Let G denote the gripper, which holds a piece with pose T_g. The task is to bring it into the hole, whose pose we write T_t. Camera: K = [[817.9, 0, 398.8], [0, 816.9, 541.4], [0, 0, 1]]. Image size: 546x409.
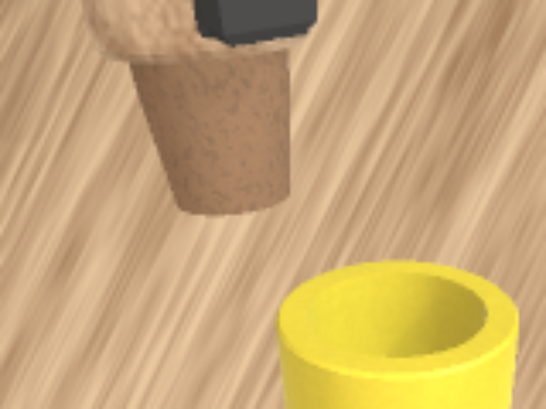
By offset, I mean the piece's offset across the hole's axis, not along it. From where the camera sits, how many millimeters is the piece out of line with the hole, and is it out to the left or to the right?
17.0 mm, to the left
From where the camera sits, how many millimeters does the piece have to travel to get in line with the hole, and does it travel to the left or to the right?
17.0 mm, to the right
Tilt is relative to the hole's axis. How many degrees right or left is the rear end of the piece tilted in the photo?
2° left.
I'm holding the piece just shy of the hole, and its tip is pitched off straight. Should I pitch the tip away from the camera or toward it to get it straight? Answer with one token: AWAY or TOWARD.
AWAY
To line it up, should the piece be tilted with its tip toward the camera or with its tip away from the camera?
Tilt it 4° with its tip away from the camera.
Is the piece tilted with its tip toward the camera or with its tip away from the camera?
It's tilted 4° with its tip toward the camera.
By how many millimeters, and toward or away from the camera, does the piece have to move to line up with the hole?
29.0 mm toward the camera.
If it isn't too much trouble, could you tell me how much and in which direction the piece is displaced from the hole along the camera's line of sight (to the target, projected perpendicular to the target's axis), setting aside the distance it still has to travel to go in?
29.0 mm away from the camera
